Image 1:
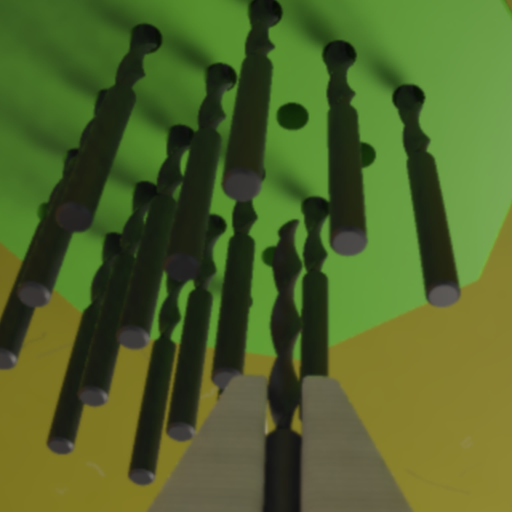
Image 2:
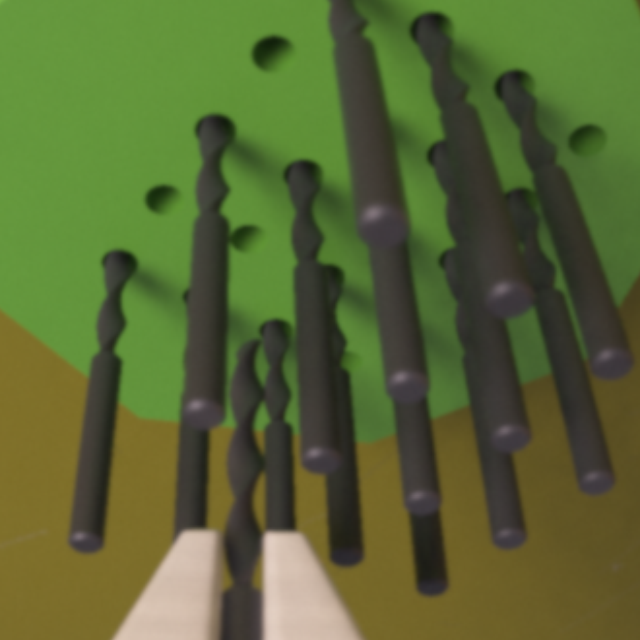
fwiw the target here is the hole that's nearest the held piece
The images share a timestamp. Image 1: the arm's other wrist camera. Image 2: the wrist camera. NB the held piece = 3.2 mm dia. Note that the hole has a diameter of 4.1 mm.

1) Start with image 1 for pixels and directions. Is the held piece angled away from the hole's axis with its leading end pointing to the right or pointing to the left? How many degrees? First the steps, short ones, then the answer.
Leading end at (288, 227)
30 mm back along its center line: (282, 472)
If it were straight, that would be at (277, 454)
The difference has a component of 6.3 px to the right
At about 12.16 px/mm, that's 6.3 / 12.16 = 0.5 mm
Its rear end leans asin(0.5 / 30) = 1° that way, so its leading end points to the left
Answer: 1° left

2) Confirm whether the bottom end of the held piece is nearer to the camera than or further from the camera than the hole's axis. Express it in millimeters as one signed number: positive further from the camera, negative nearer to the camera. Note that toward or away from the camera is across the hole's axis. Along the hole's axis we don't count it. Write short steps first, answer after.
Image 1: leading end at (288, 227), hole at (292, 116)
Image 2: leading end at (248, 348), hole at (248, 239)
Let g be the gap along the axis, d the offset away from image 1's camera, and s the offset to the right in image 1
s ≈ 0.2 mm
In image 1 it looks 11.9 mm out along the axis: 0.49 g + 0.87 d = 11.9
In image 2 it looks 9.9 mm out along the axis: 0.64 g - 0.76 d - 0.03 s = 9.9
Solving: g = 19.0 mm, d = 3.0 mm
Answer: 3.0

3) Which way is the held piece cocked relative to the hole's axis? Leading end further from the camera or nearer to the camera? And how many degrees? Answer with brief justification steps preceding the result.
If it were straight, the held piece would be seen about 37° from end-on
It's seen about 42° from end-on
Its rear end leans 42 - 37 = 5° further from the camera, so its leading end points nearer to the camera
Answer: 5° nearer

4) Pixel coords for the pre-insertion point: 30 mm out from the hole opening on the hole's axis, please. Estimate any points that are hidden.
(284, 274)

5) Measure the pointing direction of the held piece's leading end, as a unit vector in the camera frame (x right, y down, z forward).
[0.03, -0.82, 0.58]

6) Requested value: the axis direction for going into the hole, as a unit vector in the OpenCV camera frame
[0.04, -0.76, 0.64]

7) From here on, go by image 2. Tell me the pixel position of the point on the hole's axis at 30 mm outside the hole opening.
(249, 467)

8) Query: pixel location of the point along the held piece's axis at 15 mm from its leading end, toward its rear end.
(245, 474)

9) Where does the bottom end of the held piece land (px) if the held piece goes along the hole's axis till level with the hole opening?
(248, 217)

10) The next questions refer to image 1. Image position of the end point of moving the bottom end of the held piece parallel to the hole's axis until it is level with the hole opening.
(292, 137)
